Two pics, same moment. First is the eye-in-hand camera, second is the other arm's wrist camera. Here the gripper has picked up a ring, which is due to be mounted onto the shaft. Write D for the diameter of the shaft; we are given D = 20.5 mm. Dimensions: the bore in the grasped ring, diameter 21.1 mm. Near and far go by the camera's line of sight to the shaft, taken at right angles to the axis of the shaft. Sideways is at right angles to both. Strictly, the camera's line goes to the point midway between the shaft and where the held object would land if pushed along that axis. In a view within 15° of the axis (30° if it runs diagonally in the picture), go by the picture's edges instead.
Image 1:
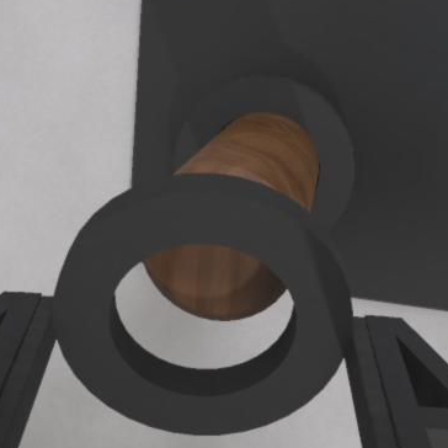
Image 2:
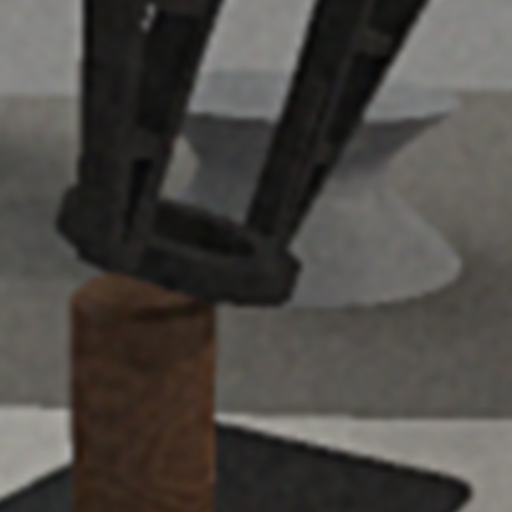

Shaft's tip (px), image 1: (215, 248)
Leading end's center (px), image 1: (204, 299)
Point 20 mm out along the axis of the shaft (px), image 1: (177, 314)
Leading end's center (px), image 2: (173, 260)
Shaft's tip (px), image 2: (144, 288)
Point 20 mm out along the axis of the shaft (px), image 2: (146, 144)
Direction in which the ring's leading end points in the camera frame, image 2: [-0.31, 0.94, 0.13]
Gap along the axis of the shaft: 4.7 mm
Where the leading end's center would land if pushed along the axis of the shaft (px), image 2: (172, 294)
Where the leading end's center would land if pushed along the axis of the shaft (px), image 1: (212, 284)
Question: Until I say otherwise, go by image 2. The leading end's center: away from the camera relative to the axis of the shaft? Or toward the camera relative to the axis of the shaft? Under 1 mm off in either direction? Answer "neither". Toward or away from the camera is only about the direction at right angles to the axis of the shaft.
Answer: Toward
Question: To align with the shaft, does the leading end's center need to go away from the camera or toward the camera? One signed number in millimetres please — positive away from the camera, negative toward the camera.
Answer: 2.6
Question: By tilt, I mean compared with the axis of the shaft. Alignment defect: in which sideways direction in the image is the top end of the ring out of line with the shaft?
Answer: Right
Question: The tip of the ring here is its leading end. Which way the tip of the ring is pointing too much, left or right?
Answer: It points too much to the left.
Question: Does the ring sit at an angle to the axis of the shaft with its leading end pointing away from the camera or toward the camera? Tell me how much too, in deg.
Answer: Toward, 1°
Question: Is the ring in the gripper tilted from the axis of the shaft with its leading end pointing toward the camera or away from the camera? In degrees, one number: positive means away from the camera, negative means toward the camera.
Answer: -1
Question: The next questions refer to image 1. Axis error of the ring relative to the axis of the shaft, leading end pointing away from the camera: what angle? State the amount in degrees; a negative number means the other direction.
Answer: -8
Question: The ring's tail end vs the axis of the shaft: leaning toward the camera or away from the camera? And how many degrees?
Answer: Away, 8°
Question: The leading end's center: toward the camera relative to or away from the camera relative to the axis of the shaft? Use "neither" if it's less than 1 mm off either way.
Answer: Away
